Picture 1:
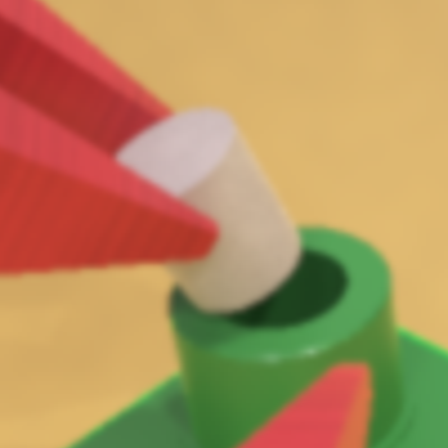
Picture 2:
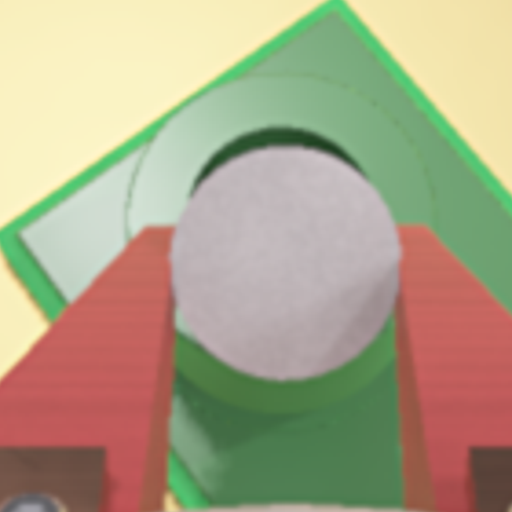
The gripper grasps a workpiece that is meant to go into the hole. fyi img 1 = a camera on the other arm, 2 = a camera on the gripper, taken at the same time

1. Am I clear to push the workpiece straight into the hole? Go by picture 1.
No. Tilt the workpiece's top 21 degrees to the right, pivoting on its lower end. Shift the workpiece 4.7 mm to the right. Then slide it straight in.
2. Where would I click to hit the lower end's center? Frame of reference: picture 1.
(246, 266)
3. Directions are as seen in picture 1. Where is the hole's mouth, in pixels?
(280, 287)
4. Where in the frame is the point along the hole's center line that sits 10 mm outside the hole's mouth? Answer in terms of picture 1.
(272, 236)
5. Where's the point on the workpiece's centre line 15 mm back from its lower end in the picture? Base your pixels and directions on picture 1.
(198, 200)
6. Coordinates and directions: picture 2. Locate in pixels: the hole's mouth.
(281, 215)
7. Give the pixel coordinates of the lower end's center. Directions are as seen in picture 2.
(281, 242)
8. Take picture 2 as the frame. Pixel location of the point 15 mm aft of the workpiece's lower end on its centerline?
(283, 254)
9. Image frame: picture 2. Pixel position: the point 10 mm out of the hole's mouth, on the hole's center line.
(281, 188)
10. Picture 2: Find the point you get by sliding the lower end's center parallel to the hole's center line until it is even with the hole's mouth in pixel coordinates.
(281, 255)
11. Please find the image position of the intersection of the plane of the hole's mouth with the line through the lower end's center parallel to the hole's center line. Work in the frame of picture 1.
(250, 292)
